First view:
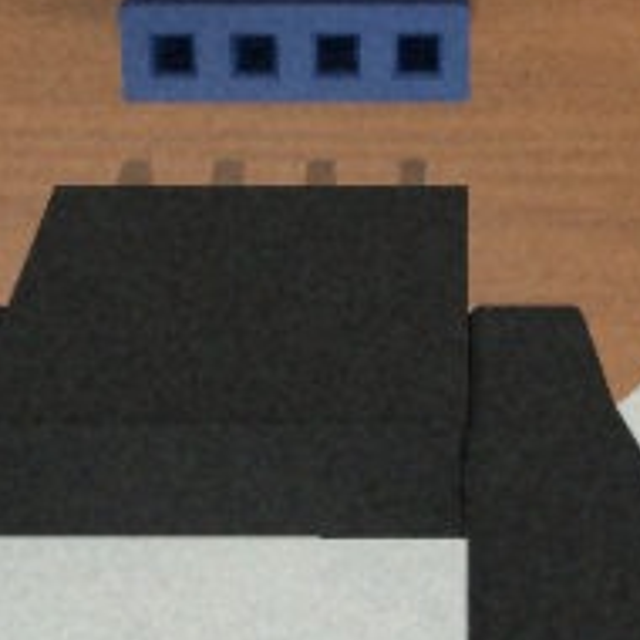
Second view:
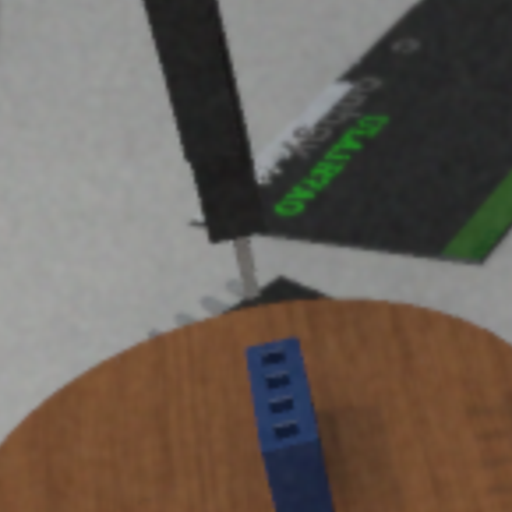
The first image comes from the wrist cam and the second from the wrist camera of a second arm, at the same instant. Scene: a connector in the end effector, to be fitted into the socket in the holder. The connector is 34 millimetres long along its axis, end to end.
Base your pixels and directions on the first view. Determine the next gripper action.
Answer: It's lined up and straight, so slide it straight in.
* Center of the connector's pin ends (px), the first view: (276, 172)
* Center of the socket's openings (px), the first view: (295, 55)
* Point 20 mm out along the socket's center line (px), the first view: (271, 180)
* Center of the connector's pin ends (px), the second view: (246, 258)
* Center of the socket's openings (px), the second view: (280, 392)
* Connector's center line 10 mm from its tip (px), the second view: (228, 181)
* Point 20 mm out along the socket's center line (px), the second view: (245, 245)
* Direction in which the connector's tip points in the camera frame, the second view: [0.14, 0.87, 0.47]
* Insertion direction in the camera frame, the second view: [0.14, 0.87, 0.47]
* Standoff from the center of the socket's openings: 18 mm
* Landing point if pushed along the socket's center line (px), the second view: (278, 393)
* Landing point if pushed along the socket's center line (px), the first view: (297, 58)
